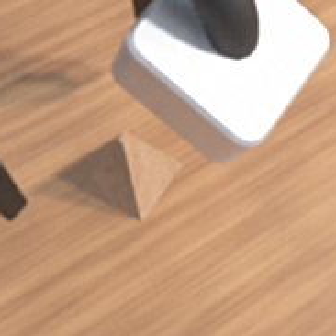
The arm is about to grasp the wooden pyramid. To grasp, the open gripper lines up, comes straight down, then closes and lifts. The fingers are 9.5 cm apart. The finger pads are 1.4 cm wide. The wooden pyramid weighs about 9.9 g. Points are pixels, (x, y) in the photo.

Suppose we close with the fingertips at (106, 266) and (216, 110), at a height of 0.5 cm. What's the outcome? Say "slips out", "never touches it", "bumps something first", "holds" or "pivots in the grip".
holds
